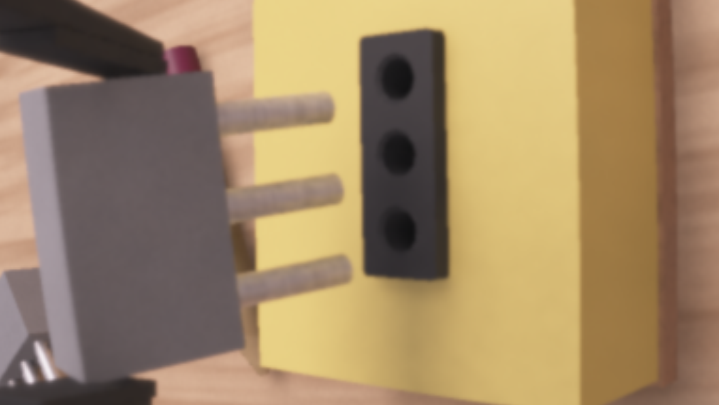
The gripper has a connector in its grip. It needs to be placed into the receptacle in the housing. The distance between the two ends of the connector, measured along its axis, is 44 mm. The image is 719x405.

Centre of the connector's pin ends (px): (335, 188)
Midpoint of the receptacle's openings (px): (395, 155)
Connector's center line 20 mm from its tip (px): (213, 208)
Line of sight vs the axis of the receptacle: 40 degrees
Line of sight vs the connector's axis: 58 degrees
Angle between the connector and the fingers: 36 degrees
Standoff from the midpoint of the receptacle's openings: 13.8 mm
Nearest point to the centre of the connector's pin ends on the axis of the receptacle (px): (336, 155)
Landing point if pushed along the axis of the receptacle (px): (395, 186)
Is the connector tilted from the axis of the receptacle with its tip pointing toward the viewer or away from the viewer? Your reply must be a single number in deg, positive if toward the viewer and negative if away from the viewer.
15
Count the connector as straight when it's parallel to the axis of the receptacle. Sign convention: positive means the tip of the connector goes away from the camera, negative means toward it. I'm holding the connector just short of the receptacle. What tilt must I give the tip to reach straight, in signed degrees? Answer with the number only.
15
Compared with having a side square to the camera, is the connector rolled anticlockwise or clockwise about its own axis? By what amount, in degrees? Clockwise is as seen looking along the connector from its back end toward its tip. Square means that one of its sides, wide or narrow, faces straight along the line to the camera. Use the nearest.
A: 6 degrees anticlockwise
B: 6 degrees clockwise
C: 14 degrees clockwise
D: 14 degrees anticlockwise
B
